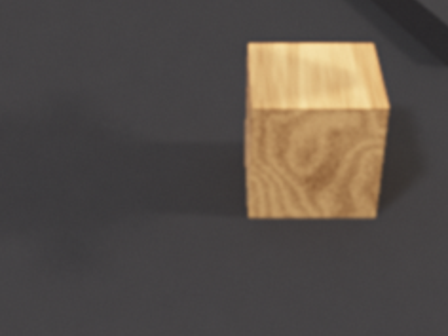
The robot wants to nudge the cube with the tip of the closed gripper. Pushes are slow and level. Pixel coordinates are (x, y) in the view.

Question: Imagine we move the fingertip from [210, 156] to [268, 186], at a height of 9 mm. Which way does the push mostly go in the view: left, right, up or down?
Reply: right

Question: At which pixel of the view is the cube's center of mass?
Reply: [311, 129]

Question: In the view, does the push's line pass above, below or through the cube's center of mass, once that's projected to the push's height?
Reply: Below it

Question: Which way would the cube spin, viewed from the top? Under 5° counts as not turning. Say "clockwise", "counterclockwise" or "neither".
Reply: counterclockwise
